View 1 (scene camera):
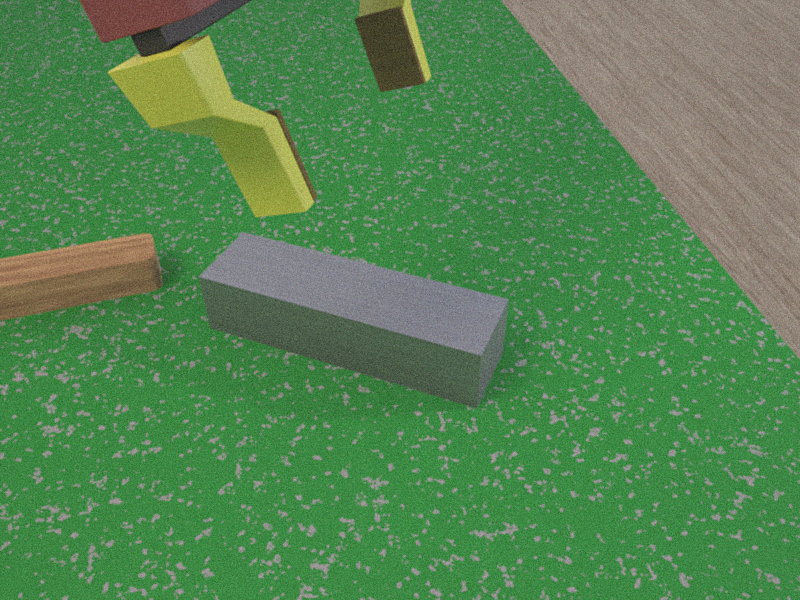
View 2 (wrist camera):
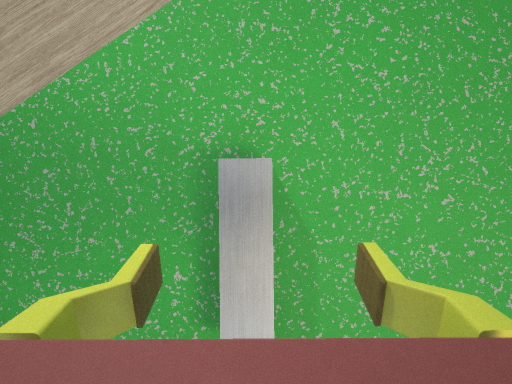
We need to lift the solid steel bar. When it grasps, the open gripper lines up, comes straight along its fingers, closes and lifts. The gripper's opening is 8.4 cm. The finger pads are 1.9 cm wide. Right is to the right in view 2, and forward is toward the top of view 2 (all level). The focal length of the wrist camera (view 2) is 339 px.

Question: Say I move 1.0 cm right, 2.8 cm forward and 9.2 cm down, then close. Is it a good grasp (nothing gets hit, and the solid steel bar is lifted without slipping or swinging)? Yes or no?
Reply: No

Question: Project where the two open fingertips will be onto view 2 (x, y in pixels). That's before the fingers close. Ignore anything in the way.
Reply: (212, 196) and (331, 196)

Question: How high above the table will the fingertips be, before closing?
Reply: 1.1 cm

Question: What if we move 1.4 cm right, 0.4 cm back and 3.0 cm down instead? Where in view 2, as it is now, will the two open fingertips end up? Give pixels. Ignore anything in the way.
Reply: (204, 260) and (365, 259)

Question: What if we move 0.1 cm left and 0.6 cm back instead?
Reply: (159, 277) and (354, 276)
